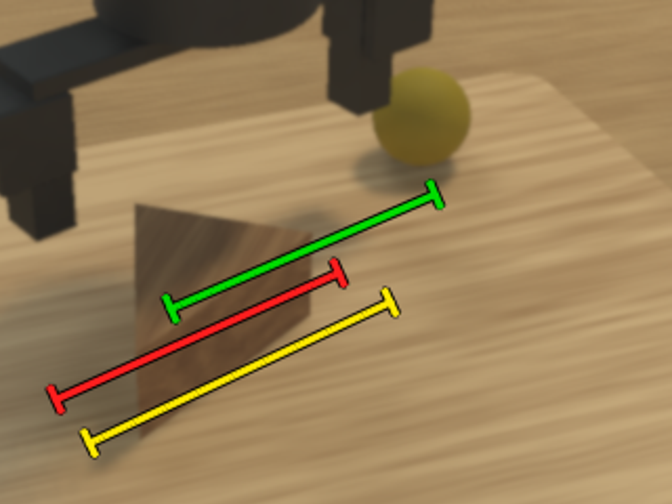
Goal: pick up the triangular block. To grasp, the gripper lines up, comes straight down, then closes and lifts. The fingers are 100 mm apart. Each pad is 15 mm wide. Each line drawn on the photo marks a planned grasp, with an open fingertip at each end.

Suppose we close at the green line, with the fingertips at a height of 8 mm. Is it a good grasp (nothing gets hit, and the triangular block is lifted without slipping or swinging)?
No
